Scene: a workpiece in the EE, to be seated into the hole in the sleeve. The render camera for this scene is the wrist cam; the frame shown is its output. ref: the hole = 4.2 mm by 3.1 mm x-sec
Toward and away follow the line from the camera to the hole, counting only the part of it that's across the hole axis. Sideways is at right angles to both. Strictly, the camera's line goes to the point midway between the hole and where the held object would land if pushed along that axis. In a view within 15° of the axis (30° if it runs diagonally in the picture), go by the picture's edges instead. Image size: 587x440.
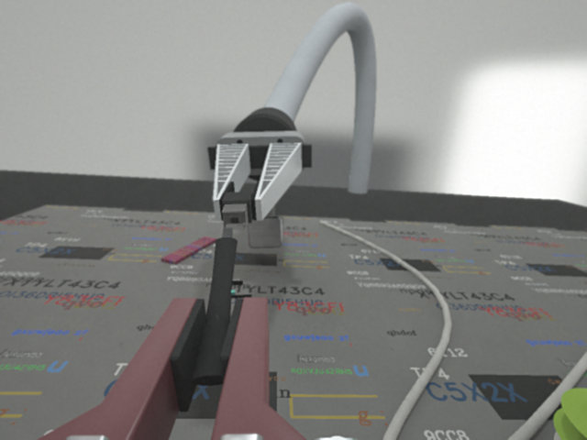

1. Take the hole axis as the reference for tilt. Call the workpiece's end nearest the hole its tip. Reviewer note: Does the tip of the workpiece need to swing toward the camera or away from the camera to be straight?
The tip needs to swing 3° away from the camera.
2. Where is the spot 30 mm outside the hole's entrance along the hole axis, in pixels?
[223, 253]
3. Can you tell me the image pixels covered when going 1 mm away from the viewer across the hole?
1.9
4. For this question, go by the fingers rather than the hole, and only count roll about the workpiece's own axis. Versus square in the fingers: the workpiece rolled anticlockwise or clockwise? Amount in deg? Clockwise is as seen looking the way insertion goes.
Can't tell exactly from this view: probably between 9° clockwise and 24° anticlockwise. I'd look again from closer, or from another side.
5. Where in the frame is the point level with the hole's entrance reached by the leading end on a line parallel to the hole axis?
[233, 214]
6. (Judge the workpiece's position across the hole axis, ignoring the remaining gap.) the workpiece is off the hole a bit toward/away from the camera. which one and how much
toward, 3 mm
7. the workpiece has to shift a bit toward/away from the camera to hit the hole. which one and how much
away, 3 mm
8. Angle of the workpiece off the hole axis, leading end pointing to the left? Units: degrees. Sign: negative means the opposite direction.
+6
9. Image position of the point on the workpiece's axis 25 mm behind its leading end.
[223, 267]
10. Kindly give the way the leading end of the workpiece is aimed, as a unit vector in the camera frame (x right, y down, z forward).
[-0.12, -0.49, 0.86]
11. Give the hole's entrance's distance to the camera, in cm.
14.9 cm
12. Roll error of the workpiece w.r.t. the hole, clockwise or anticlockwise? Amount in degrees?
Can't tell exactly from this view: somewhere between 30° clockwise and 3° anticlockwise. A closer look or another angle would help.
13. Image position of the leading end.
[227, 230]
